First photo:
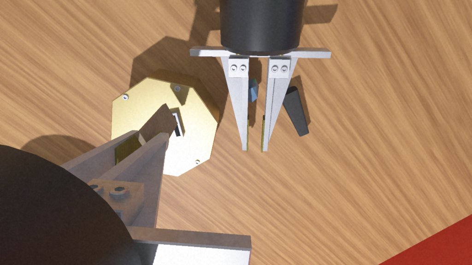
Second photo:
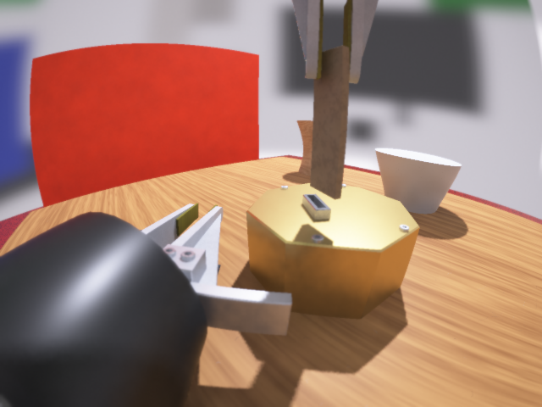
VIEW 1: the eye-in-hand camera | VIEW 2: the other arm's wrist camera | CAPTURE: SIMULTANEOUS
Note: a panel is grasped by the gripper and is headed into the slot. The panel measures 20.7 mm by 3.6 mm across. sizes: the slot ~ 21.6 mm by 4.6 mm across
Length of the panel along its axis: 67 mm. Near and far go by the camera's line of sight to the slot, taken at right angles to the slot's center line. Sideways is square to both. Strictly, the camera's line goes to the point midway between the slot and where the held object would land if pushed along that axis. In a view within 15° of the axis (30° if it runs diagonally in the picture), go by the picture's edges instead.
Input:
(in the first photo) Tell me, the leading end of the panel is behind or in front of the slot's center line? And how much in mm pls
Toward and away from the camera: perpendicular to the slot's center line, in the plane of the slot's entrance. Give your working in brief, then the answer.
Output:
The first photo: leading end at (170, 114), slot at (175, 126)
The second photo: leading end at (324, 192), slot at (315, 200)
Let g be the gap along the axis, d the offset away from the first photo's camera, and s the offset to the right in the first photo
s ≈ -9.2 mm
In the first photo it looks -7.6 mm out along the axis: 0.44 g + 0.9 d + 0.04 s = -7.6
In the second photo it looks 4.6 mm out along the axis: 0.94 g + 0.31 d + 0.12 s = 4.6
Solving: g = 10.4 mm, d = -13.1 mm
Final answer: In front, 13.1 mm
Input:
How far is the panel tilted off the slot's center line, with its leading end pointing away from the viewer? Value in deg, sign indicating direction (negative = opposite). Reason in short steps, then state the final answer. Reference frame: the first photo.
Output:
If it were straight, the panel would be seen about 24° from end-on
It's seen about 22° from end-on
Its tail end leans 24 - 22 = 2° toward the viewer, so its leading end points away from the viewer
Final answer: 2
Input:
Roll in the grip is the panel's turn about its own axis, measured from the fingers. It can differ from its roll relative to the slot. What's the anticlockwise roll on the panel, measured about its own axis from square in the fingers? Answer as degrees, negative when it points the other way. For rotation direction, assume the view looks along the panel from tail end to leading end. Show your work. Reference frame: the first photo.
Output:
Across its leading end, its midline runs from (164, 103) to (176, 124)
Square in the fingers, that would run from (170, 102) to (170, 125)
So it's rolled about 30° anticlockwise
Final answer: 30
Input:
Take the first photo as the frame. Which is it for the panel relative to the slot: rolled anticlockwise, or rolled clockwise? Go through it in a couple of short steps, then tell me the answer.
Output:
Across its leading end, its midline runs from (164, 103) to (176, 124)
Matched to the slot, that would run from (167, 102) to (173, 125)
So it's rolled about 16° anticlockwise
Final answer: Anticlockwise
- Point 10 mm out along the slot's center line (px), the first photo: (173, 130)
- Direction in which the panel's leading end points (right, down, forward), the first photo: [-0.02, -0.38, 0.93]
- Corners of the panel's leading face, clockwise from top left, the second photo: (310, 186), (315, 185), (340, 198), (334, 199)
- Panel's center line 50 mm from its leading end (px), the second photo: (330, 86)
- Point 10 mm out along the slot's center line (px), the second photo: (317, 183)
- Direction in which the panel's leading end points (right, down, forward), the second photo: [-0.01, 0.92, 0.40]
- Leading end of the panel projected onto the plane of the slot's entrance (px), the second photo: (322, 211)
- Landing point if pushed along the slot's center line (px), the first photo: (172, 110)
